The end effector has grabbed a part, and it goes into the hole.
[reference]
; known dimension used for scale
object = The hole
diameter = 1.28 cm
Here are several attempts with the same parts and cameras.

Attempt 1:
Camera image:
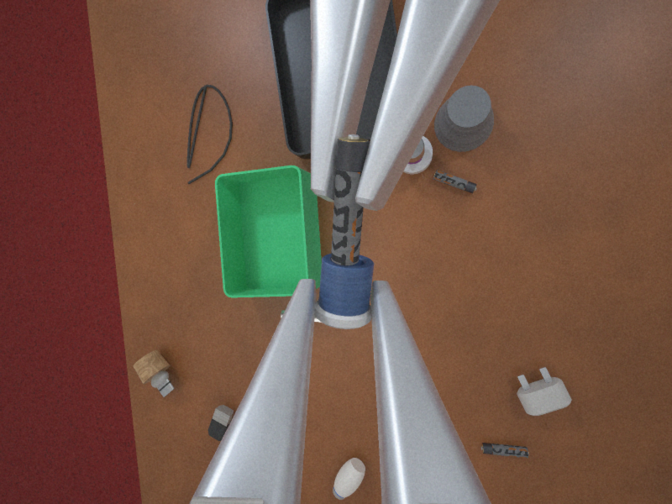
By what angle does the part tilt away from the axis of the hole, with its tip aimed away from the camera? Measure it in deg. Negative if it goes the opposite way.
9
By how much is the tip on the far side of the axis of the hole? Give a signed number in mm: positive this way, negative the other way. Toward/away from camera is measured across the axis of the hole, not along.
-3.1
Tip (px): [344, 259]
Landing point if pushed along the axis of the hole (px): [344, 262]
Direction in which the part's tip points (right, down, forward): [-0.05, 0.90, 0.43]
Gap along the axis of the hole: 0.9 mm

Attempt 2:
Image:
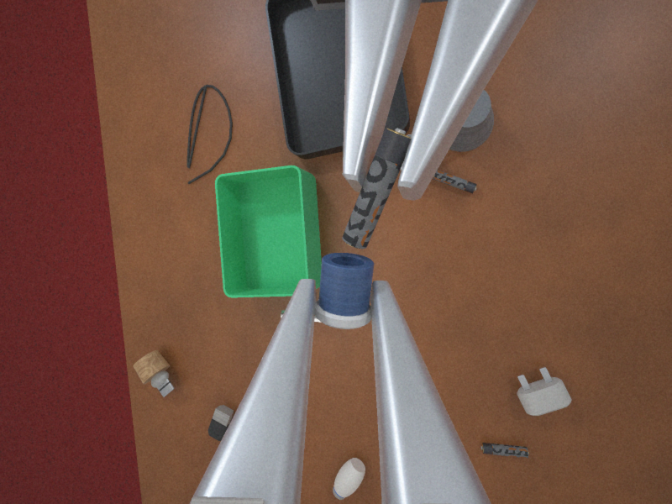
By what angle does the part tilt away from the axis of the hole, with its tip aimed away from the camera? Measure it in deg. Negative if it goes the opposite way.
6
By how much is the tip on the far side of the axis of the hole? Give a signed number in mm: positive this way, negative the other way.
5.0
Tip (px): [354, 242]
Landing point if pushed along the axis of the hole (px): [352, 256]
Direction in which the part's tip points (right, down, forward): [-0.34, 0.86, 0.38]
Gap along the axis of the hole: 5.8 mm

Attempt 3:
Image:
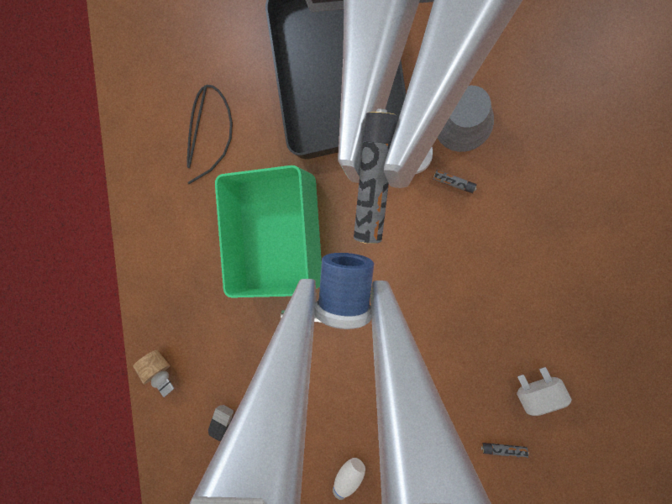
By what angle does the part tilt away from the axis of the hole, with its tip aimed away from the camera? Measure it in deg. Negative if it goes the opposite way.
0
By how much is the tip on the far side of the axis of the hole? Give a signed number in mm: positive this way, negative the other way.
-3.0
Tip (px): [367, 240]
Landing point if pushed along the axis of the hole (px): [364, 264]
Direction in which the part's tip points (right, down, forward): [-0.08, 0.96, 0.28]
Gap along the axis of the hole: 9.4 mm

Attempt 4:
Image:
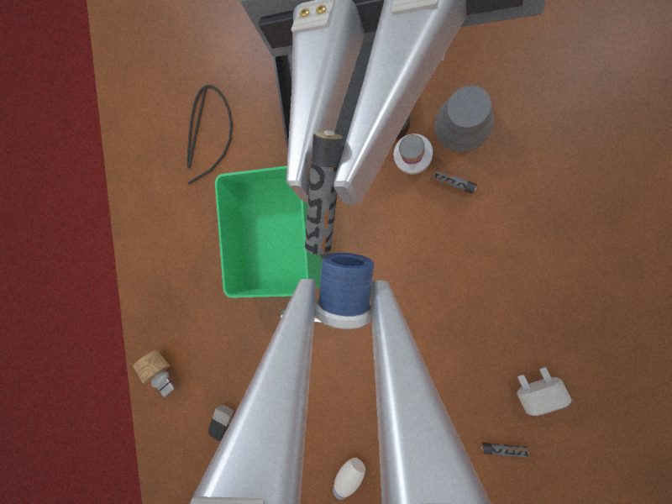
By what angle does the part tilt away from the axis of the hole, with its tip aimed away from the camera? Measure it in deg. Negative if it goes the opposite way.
12
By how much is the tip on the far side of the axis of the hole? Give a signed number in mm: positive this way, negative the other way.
4.8
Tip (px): [317, 249]
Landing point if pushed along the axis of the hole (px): [317, 253]
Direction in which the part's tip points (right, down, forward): [-0.11, 0.88, 0.47]
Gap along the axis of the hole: 2.0 mm

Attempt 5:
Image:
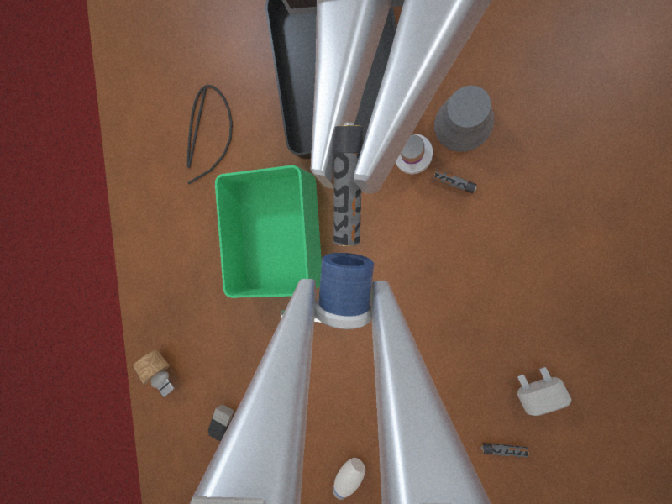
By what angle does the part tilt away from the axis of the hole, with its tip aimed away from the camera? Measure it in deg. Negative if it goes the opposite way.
-2
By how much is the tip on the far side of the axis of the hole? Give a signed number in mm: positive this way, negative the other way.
5.0
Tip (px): [346, 243]
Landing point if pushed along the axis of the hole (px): [345, 256]
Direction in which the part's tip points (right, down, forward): [-0.01, 0.97, 0.25]
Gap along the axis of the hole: 5.2 mm

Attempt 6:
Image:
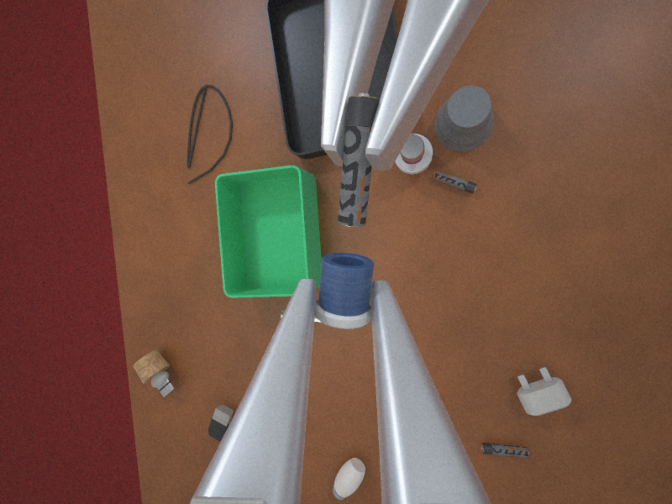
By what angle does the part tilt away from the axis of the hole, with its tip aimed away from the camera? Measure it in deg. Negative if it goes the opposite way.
0
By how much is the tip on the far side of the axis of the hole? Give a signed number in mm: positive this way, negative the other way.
0.0
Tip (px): [351, 224]
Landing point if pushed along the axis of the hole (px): [348, 260]
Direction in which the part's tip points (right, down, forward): [-0.08, 0.96, 0.28]
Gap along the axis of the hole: 14.3 mm

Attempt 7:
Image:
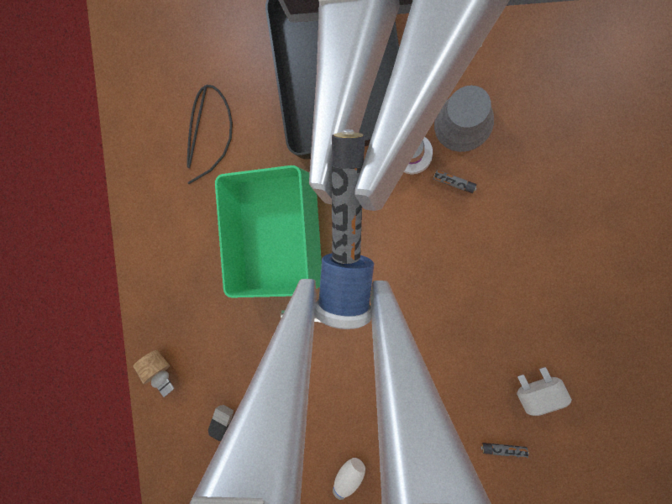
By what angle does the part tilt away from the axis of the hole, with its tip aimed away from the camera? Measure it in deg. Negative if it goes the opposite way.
11
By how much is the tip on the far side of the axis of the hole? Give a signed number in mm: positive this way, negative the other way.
-5.0
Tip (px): [346, 257]
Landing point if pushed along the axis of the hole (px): [345, 263]
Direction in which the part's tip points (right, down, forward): [0.00, 0.89, 0.46]
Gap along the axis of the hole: 2.5 mm

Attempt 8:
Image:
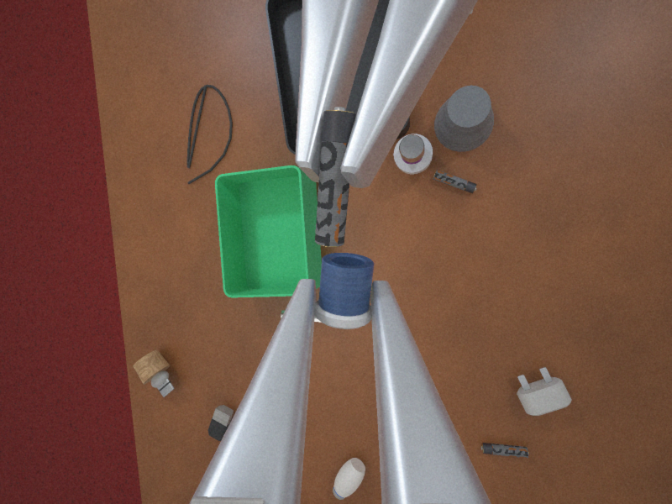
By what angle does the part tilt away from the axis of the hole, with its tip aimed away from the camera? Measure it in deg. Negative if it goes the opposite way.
0
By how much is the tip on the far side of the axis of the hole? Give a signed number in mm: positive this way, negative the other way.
-8.7
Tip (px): [329, 243]
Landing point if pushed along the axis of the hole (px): [327, 265]
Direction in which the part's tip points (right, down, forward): [-0.08, 0.96, 0.28]
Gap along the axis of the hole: 8.4 mm
